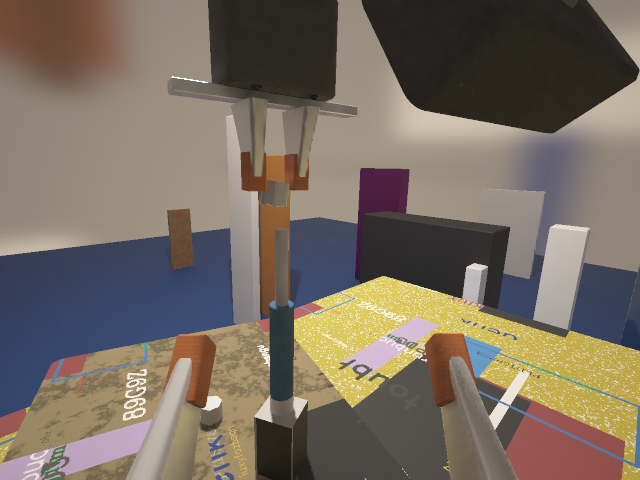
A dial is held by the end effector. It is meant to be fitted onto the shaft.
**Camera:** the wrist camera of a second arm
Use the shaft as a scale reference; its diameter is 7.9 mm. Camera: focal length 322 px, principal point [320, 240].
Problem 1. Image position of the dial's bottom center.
[272, 205]
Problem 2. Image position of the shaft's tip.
[281, 229]
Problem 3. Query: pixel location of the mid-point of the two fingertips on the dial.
[276, 190]
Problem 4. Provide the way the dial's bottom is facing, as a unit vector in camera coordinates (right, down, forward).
[-0.15, 0.98, 0.13]
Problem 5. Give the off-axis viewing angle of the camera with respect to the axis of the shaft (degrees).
79
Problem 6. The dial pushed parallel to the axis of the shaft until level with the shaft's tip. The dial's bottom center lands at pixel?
[273, 226]
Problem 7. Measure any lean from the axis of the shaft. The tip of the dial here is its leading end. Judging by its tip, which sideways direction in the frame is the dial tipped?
Left
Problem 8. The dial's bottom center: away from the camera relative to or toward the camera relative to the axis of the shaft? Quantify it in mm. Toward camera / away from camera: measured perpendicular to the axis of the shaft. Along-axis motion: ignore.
Unclear from this view: probably between 3 mm toward and 11 mm away. A closer look or another angle would help.
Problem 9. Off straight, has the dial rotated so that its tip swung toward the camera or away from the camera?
Toward the camera
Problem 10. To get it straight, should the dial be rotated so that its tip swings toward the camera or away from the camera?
Away from the camera
